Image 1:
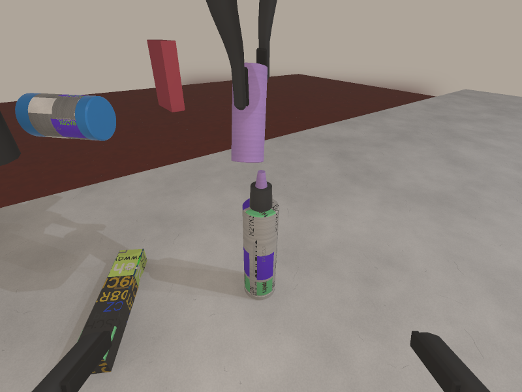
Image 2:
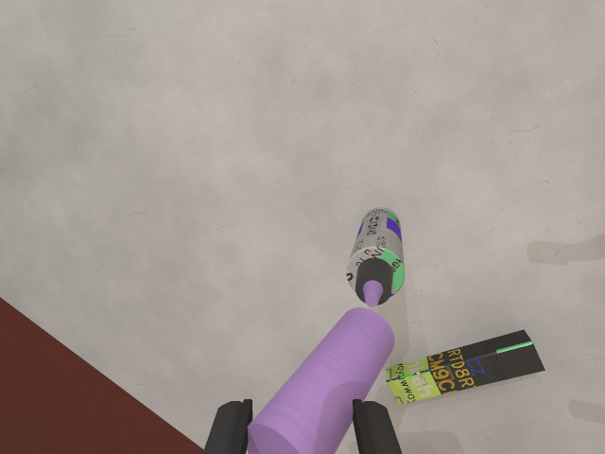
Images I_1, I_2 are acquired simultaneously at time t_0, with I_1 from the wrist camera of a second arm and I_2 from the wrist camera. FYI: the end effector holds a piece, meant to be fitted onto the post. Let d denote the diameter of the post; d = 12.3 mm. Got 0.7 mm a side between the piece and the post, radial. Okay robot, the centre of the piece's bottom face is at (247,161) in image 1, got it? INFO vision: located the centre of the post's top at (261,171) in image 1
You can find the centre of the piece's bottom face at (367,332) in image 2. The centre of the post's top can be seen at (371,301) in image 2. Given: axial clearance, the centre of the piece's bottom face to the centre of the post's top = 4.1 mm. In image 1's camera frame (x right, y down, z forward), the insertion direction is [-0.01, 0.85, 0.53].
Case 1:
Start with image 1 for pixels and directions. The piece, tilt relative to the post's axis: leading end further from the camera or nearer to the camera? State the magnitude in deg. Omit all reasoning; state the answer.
nearer, 19°

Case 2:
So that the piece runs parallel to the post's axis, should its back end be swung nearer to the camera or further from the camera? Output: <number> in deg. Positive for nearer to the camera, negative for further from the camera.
19

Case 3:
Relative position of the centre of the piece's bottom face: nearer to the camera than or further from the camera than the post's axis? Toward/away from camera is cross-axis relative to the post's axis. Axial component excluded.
further

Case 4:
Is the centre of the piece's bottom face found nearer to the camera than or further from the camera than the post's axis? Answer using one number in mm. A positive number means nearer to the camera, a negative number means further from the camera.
-3.5

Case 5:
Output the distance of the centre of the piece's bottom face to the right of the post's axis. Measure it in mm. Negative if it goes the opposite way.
-6.9

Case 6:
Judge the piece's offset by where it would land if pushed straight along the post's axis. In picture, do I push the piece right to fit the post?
Yes

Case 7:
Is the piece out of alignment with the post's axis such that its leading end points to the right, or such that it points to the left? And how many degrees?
left, 2°

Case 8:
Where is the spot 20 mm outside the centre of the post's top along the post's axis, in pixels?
(262,132)

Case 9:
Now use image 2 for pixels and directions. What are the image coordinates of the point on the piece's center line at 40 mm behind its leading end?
(286,447)

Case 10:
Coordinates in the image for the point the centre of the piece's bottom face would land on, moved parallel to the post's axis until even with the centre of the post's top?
(368,324)

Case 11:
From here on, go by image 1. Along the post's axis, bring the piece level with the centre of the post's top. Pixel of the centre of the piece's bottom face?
(247,168)

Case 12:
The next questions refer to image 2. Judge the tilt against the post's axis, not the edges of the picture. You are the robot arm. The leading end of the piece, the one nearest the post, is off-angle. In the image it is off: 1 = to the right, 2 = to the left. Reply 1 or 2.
1

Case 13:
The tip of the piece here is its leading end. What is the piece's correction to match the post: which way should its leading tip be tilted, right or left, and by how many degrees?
Left, 18 degrees

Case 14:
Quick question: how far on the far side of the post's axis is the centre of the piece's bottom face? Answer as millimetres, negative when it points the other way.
7.8
